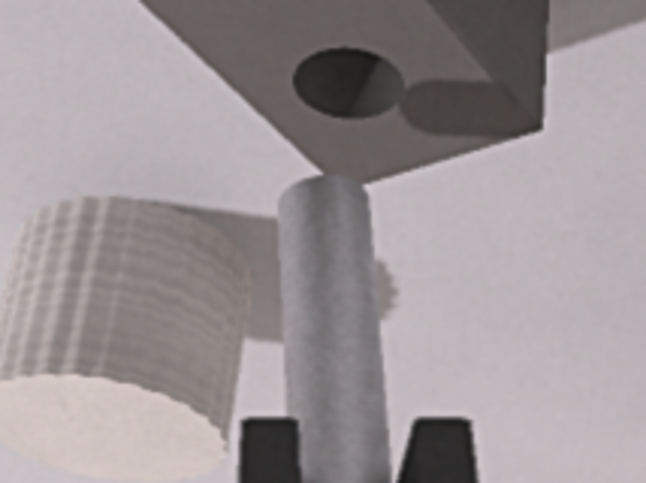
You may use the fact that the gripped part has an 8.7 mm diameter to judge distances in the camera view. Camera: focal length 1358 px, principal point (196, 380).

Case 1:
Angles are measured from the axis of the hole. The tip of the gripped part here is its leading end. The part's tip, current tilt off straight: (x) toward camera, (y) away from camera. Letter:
y

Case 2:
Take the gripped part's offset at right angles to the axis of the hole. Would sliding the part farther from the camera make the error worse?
Yes

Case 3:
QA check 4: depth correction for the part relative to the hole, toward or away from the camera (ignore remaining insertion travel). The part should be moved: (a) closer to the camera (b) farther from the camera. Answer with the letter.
a

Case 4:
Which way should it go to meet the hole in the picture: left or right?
Right

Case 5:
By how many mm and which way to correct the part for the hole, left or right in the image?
0.9 mm right

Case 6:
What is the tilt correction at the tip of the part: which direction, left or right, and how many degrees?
Right, 9°

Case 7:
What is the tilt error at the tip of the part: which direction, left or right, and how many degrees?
Left, 9°

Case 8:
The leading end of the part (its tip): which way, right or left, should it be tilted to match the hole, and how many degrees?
Right, 9°
